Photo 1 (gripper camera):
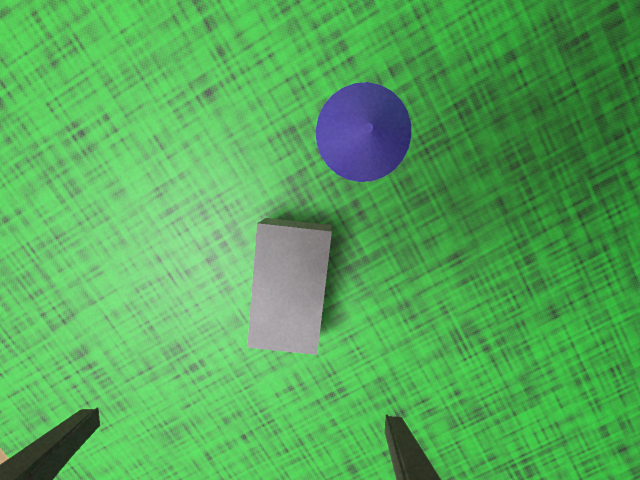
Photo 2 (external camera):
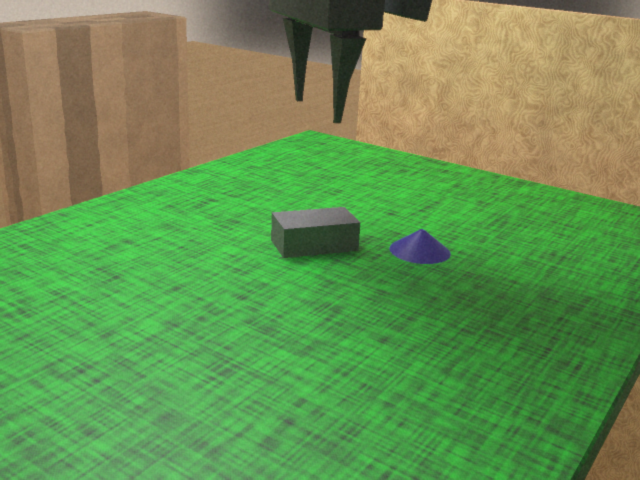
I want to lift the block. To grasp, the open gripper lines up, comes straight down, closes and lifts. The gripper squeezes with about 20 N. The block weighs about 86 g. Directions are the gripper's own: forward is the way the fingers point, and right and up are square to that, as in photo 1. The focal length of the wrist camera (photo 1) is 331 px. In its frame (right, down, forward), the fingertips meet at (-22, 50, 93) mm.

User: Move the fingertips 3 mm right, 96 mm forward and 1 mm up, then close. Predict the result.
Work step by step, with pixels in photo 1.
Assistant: Open fingertips: (217, 296) and (358, 299)
Their height above the table: 36 mm
Way in: clear.
Between the pads: nothing. They close 6 mm short of it.
Answer: The fingers miss it, and close on air.
